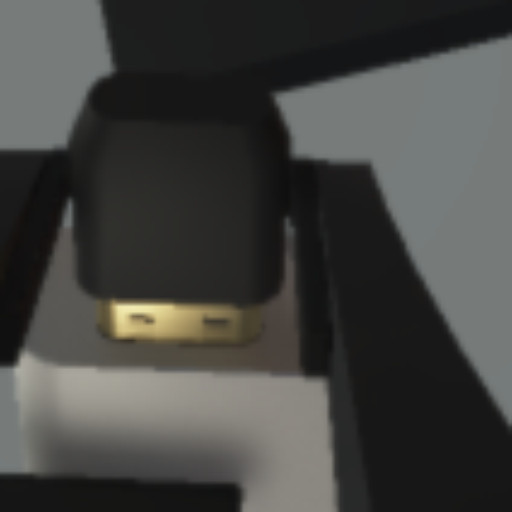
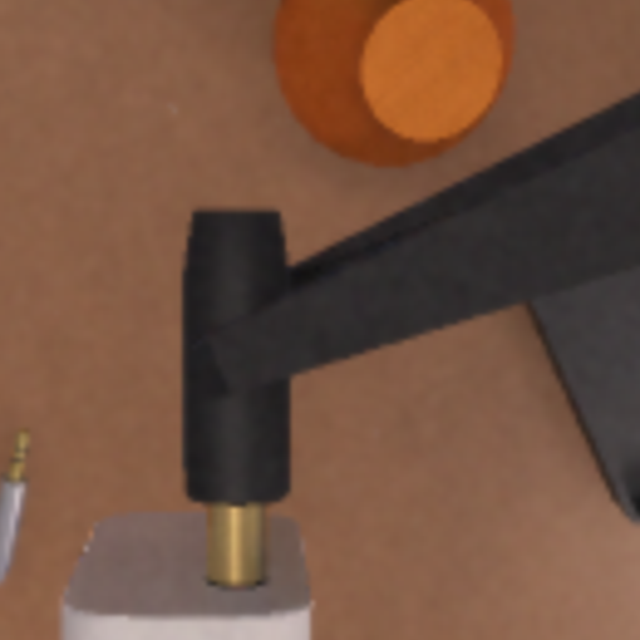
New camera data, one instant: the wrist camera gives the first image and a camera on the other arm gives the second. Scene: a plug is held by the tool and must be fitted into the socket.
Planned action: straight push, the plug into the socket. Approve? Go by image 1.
Yes. It's lined up and straight, so push it straight in.
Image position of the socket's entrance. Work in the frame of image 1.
(179, 324)
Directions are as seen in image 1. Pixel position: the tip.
(179, 323)
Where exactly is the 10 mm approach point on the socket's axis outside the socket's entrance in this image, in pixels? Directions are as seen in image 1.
(179, 264)
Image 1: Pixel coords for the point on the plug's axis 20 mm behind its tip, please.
(180, 198)
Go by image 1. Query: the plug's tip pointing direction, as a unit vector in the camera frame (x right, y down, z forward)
[-0.01, 0.80, 0.60]
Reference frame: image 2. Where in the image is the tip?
(237, 562)
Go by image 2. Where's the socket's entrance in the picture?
(237, 563)
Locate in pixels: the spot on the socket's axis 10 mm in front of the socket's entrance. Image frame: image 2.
(237, 464)
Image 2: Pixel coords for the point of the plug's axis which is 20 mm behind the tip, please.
(237, 361)
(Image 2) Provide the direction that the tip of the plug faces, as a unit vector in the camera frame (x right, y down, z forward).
[0.00, 0.97, 0.22]
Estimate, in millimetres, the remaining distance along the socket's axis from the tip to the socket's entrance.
0.1 mm
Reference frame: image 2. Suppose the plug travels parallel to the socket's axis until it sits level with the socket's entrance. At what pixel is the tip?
(237, 563)
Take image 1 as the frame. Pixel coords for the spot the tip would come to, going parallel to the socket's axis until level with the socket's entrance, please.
(179, 324)
